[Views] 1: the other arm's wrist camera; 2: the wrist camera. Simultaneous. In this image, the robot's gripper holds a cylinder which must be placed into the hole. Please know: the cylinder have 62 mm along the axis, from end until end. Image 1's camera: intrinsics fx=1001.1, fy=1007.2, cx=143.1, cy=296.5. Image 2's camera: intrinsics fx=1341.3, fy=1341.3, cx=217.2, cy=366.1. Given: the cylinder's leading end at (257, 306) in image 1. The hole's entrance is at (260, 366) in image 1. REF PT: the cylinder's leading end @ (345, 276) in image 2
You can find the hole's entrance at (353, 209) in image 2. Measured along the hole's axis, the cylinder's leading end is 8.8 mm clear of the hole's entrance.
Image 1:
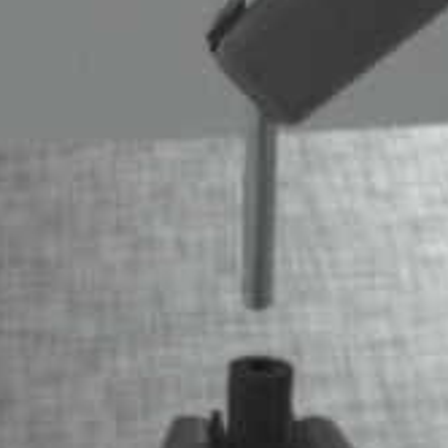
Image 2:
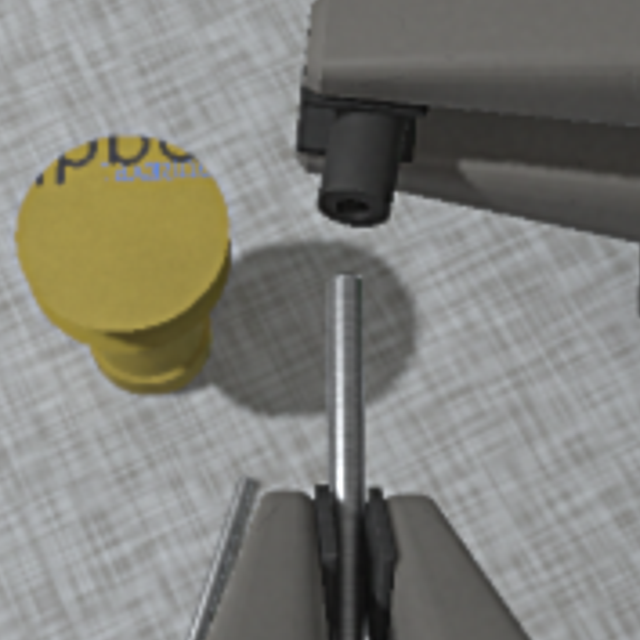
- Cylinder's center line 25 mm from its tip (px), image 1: (261, 124)
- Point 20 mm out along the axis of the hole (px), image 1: (266, 223)
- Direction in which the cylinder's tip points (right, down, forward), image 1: [0.03, 0.90, 0.44]
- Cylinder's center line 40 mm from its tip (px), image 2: (346, 613)
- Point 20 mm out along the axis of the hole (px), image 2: (325, 358)
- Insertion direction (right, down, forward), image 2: [0.20, -0.91, 0.36]
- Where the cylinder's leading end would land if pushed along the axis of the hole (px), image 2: (357, 213)
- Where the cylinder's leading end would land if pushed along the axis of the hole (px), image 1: (255, 368)

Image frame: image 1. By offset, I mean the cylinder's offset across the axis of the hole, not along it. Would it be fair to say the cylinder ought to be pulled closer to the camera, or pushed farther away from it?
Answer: pushed

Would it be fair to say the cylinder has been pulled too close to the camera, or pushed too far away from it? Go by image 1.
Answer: pulled

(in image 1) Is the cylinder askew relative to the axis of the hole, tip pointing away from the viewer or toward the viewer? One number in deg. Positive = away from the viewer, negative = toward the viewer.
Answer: 10

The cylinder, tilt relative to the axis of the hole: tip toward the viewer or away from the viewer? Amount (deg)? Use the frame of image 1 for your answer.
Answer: Away, 10 degrees

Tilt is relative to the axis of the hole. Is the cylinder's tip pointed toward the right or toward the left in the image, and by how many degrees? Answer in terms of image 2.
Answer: Toward the left, 10°

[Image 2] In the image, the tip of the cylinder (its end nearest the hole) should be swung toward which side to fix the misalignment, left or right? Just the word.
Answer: right

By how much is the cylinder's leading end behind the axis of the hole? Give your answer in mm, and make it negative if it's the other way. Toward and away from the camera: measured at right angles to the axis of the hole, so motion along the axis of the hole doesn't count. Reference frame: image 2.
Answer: 0.8
